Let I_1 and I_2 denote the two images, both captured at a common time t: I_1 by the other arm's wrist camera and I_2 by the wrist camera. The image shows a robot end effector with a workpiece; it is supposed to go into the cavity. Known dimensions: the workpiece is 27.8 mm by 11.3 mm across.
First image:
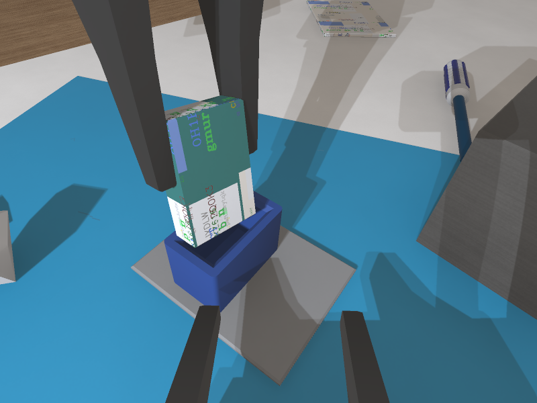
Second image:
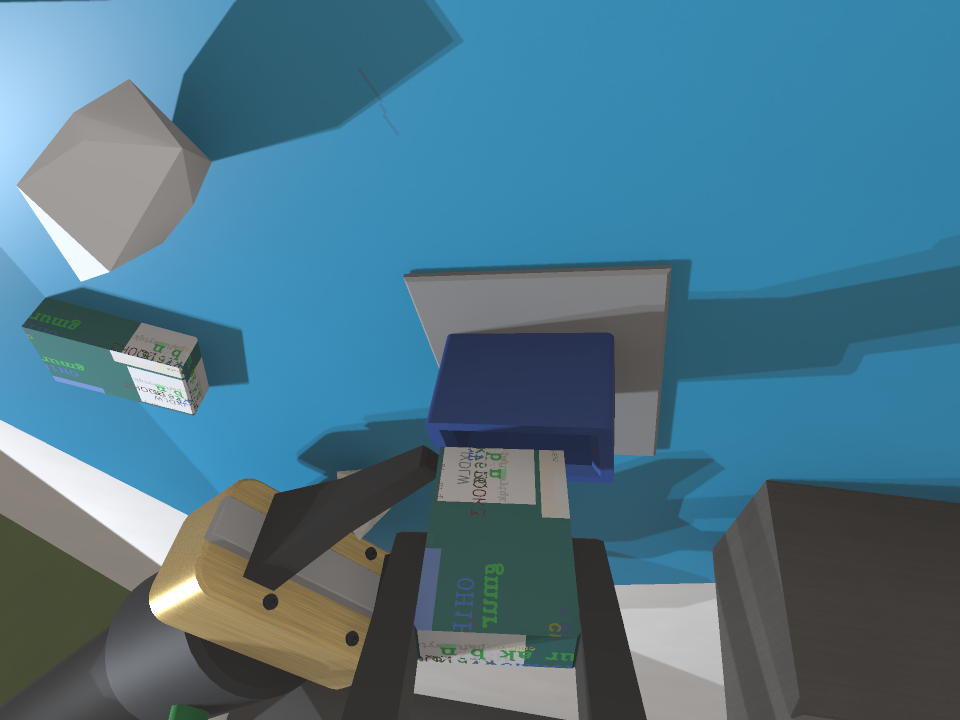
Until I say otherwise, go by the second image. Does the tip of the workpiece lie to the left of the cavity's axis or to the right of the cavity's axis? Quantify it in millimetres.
Left, 4.4 mm
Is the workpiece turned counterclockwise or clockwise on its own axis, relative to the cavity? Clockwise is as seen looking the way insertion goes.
Clockwise
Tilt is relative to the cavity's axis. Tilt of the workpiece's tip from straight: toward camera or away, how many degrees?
Away, 17°
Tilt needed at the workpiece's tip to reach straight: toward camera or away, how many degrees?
Toward, 17°
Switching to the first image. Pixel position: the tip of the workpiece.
[217, 225]
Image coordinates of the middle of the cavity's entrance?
[226, 223]
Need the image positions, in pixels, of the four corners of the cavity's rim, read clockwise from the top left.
[181, 239], [237, 192], [266, 209], [213, 261]
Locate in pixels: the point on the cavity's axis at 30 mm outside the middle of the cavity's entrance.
[223, 162]
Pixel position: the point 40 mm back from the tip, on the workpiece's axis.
[199, 118]
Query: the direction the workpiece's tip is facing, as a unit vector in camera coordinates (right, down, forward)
[0.08, 0.87, 0.49]
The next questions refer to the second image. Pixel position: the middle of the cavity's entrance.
[521, 454]
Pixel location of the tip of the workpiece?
[501, 464]
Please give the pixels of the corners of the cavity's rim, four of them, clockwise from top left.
[449, 434], [588, 439], [591, 473], [463, 466]
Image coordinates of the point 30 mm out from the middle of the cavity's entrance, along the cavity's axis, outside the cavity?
[505, 584]
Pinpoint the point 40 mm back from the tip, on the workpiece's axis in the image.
[496, 629]
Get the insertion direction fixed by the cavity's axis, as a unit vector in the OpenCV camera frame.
[0.15, -0.78, 0.60]
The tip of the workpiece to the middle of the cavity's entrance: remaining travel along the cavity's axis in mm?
3.0 mm
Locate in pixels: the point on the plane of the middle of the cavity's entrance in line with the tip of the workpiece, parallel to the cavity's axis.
[502, 453]
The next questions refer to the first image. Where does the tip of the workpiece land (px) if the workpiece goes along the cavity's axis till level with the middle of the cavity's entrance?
[218, 230]
